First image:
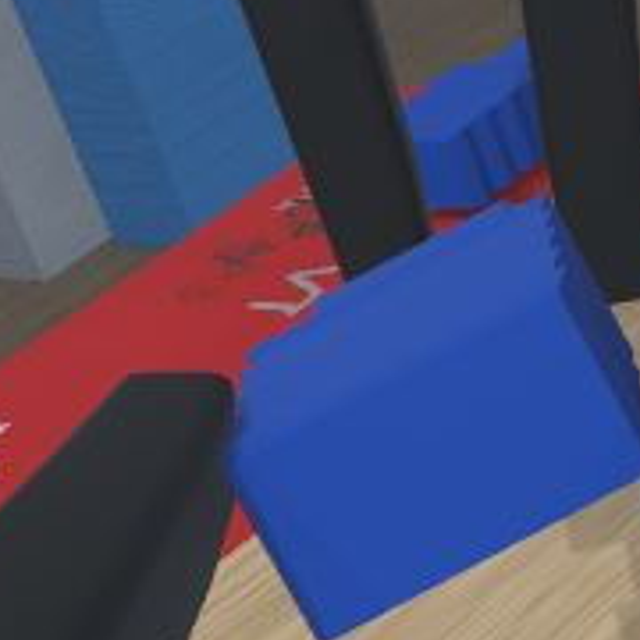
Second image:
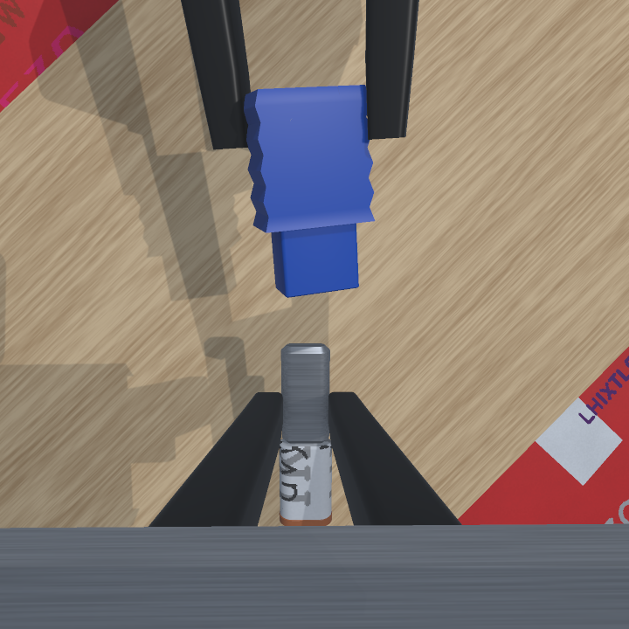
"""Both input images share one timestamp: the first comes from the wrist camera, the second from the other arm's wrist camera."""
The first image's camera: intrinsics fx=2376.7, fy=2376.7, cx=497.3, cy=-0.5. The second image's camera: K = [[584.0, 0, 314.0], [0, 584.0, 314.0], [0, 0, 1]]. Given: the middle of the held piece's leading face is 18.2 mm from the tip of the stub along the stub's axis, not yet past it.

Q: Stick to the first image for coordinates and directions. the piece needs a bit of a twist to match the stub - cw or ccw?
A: cw
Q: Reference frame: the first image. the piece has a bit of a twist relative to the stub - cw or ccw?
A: ccw
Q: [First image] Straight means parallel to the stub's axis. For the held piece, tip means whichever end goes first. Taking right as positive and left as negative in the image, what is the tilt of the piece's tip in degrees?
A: -3°
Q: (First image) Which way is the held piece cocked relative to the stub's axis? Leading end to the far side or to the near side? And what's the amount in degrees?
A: 2° to the far side
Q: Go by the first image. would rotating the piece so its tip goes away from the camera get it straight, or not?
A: no
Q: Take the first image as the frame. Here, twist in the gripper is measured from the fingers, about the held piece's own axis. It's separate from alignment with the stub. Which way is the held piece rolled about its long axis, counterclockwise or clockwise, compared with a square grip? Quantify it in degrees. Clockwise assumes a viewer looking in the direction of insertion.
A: 28° counterclockwise
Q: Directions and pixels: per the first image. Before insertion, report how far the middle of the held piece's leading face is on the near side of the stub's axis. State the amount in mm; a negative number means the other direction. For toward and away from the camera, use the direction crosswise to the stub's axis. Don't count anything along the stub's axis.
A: 10.2
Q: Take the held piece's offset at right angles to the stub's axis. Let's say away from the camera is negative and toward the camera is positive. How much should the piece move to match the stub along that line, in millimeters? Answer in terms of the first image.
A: -10.2 mm
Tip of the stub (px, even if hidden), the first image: (510, 377)
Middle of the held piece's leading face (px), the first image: (440, 305)
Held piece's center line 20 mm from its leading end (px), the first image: (440, 369)
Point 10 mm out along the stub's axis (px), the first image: (506, 411)
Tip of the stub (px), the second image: (305, 345)
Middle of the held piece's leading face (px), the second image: (316, 288)
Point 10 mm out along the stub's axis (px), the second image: (305, 308)
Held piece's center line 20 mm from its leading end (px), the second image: (311, 202)
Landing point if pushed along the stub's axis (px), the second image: (316, 360)
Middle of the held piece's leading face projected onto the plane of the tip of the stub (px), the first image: (453, 252)
